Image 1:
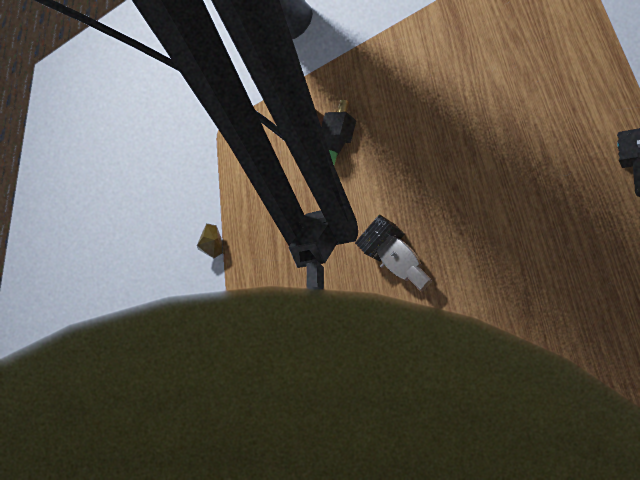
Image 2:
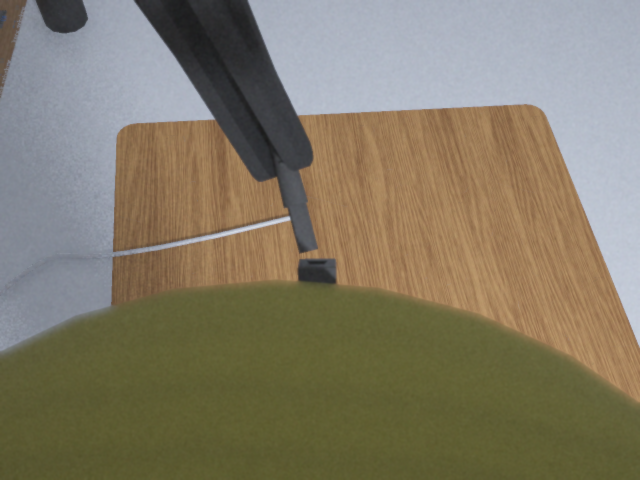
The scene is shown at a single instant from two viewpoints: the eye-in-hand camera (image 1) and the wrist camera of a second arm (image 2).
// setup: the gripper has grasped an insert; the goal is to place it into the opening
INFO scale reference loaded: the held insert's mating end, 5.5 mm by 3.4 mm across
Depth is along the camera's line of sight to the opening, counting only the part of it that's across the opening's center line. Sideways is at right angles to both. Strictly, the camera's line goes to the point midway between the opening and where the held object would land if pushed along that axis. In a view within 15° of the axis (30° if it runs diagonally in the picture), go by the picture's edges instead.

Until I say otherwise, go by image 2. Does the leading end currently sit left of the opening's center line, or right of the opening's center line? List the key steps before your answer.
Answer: Leading end at (308, 251), opening at (317, 262)
Gap along the axis ≈ 2.3 mm
Pushed straight in, it lands at (308, 259)
Its miss has a component of 9.0 px left
Scale that way ≈ 3.63 px/mm
Offset = 9.0 / 3.63 = 2.5 mm
Answer: Left

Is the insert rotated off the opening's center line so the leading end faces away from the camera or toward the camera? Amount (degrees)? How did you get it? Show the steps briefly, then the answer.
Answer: If it were straight, the insert would be seen about 74° from end-on
It's seen about 90° from end-on
Its back end leans 90 - 74 = 16° away from the camera, so its leading end points toward the camera
Answer: Toward, 16°

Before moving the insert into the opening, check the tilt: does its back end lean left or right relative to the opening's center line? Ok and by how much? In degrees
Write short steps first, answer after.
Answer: Leading end at (308, 251)
20 mm back along its center line: (289, 181)
If it were straight, that would be at (306, 179)
The difference has a component of 17.5 px left
At about 3.67 px/mm, that's 17.5 / 3.67 = 4.8 mm
Its back end leans asin(4.8 / 20) = 14° that way, so its leading end points right
Answer: Left, 14°

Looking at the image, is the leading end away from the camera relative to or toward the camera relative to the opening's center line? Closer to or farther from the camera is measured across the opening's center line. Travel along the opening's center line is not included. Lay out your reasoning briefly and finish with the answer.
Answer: Image 2: leading end at (308, 251), opening at (317, 262)
Image 1: leading end at (313, 265), opening at (306, 255)
Let g be the gap along the axis, d the offset away from image 2's camera, and s the offset to the right in image 2
s ≈ -2.5 mm
In image 2 it looks 3.0 mm out along the axis: 0.96 g + 0.29 d = 3.0
In image 1 it looks 3.7 mm across the axis (right is positive): 0.79 d - 0.61 s = 3.7
Solving: g = 2.3 mm, d = 2.8 mm
Answer: Away
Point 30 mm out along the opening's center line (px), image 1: (269, 309)
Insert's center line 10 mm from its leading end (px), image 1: (313, 287)
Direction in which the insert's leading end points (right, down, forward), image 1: [-0.01, -0.62, 0.78]
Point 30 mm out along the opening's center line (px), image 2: (316, 151)
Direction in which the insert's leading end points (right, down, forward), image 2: [0.25, 0.97, -0.01]
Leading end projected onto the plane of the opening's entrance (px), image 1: (316, 261)
